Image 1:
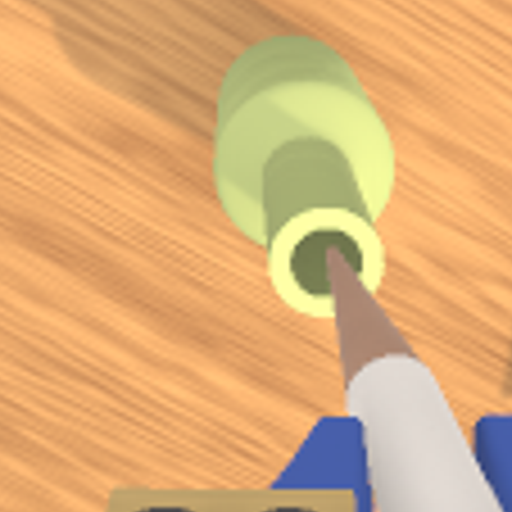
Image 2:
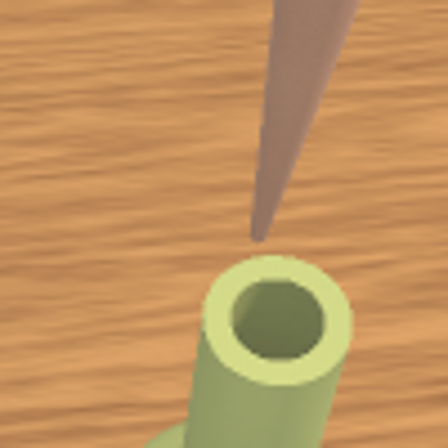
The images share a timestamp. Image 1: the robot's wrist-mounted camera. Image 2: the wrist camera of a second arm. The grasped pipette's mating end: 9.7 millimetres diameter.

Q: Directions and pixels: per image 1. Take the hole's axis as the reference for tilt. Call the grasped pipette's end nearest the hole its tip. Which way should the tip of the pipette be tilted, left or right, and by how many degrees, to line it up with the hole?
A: Right, 3 degrees

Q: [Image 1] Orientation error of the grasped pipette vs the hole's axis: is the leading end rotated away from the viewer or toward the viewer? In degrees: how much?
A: 1° toward

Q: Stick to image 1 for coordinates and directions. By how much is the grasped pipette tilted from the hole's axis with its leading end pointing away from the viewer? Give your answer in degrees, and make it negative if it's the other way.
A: -1

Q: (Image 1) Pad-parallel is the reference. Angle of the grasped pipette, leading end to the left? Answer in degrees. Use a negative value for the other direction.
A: 6

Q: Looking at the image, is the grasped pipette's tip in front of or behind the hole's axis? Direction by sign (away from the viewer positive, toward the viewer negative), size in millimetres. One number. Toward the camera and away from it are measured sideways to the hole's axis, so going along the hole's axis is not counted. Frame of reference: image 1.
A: -5.4
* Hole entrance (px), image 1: (326, 263)
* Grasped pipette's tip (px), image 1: (332, 253)
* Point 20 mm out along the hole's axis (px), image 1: (337, 307)
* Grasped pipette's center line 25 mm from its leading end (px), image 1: (357, 313)
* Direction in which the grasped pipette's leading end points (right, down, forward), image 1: [-0.10, -0.27, 0.96]
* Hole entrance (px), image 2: (277, 319)
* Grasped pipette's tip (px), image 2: (257, 236)
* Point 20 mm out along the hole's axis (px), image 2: (297, 228)
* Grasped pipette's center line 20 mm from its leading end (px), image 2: (284, 130)
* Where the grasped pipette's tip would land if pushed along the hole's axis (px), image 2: (248, 288)
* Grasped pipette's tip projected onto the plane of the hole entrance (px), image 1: (326, 230)

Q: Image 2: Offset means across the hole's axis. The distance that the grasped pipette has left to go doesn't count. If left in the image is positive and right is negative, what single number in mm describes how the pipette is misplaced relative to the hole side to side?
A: +4.3 mm

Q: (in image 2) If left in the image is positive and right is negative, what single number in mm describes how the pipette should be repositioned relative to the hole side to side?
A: -4.3 mm

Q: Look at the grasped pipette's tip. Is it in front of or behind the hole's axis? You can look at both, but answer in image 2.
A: Behind
